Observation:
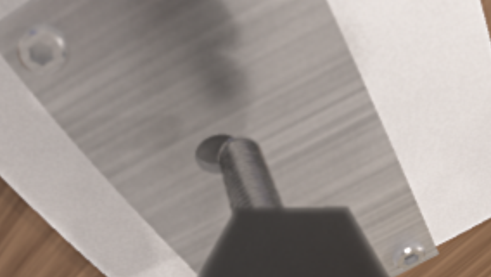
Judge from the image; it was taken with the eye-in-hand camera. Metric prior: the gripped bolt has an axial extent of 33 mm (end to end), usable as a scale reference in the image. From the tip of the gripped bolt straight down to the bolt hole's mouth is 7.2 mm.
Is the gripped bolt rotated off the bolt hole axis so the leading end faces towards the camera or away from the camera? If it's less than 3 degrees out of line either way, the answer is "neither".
away

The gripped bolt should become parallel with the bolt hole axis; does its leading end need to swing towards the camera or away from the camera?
towards

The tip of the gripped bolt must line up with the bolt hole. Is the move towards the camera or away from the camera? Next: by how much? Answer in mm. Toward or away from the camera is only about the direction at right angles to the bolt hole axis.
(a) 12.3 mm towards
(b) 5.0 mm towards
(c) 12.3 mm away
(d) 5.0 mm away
d
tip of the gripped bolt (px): (239, 154)
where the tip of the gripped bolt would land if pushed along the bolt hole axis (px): (232, 123)
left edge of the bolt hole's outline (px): (195, 160)
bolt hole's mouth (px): (219, 154)
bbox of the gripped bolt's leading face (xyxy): [218, 135, 261, 173]
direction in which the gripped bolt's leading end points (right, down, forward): [-0.27, -0.43, 0.86]
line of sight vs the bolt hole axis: 39 degrees
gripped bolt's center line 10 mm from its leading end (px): (253, 195)
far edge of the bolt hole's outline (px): (224, 173)
